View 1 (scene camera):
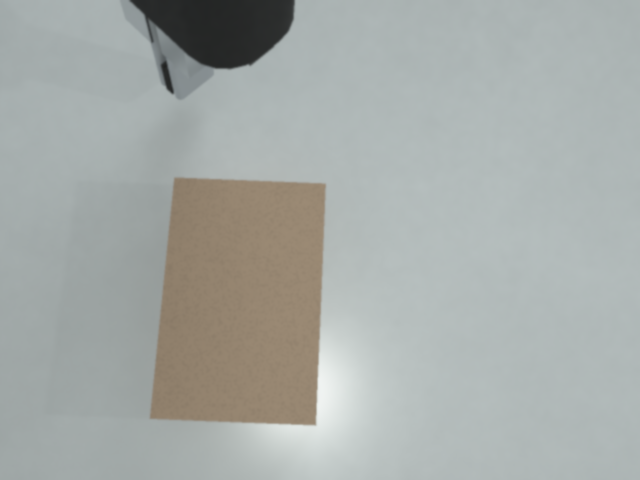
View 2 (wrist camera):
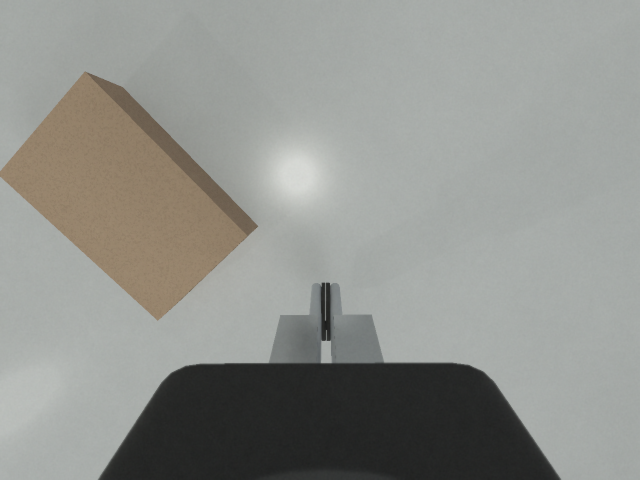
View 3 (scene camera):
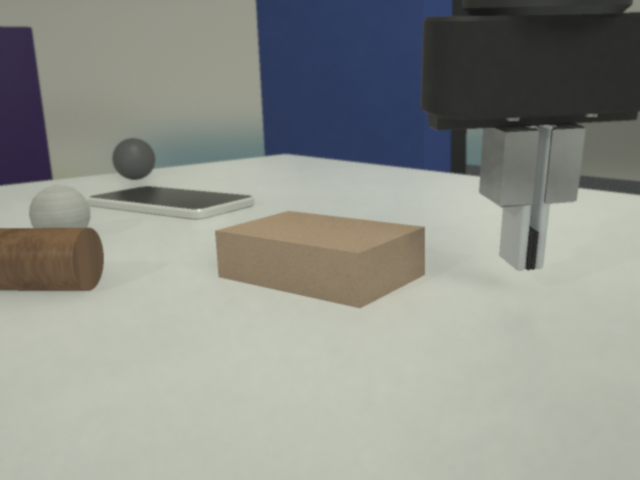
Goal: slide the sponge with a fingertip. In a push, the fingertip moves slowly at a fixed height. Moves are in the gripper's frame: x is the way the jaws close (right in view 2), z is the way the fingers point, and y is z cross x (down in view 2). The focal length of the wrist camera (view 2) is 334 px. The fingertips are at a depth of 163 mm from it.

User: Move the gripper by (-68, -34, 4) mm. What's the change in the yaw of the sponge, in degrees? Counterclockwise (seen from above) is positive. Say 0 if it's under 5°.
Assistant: 0
